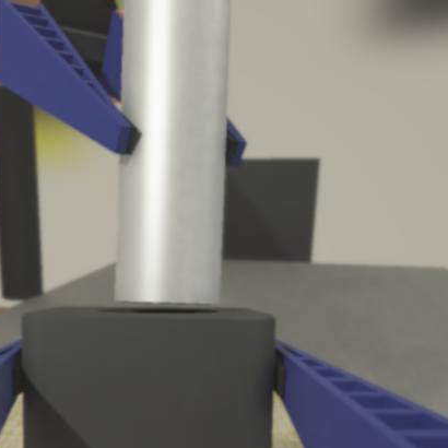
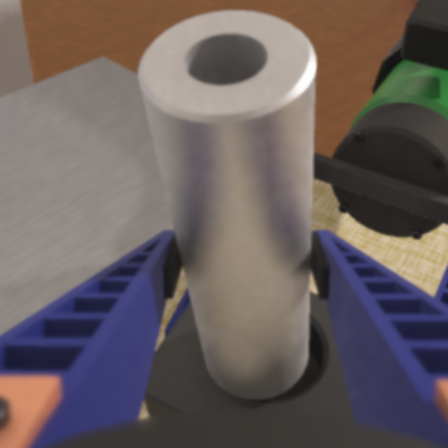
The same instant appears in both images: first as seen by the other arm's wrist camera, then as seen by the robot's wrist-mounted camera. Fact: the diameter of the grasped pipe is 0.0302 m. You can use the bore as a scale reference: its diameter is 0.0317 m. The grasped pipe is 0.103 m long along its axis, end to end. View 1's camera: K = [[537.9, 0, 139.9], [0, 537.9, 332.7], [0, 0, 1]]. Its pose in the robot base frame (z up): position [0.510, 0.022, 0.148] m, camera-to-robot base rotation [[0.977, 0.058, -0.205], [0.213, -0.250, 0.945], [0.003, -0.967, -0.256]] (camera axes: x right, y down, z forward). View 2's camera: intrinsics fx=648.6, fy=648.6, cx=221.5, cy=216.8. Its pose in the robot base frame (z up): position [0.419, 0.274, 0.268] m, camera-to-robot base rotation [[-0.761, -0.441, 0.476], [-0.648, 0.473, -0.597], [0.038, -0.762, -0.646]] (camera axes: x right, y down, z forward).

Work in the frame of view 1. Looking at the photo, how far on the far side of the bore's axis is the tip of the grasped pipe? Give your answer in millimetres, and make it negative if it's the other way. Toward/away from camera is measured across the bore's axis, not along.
4
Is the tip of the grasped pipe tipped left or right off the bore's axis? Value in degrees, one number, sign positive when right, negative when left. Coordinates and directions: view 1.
-1
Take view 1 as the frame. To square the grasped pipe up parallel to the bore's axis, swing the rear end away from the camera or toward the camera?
toward
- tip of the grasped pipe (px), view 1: x=166, y=303
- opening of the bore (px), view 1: x=157, y=310
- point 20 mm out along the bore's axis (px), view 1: x=158, y=239
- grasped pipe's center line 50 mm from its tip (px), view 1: x=173, y=128
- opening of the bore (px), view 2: x=270, y=348
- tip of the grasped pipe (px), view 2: x=256, y=350
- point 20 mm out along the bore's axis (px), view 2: x=270, y=311
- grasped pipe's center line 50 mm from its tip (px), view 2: x=245, y=247
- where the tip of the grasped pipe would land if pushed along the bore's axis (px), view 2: x=256, y=353
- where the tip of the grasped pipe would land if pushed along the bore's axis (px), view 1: x=166, y=310
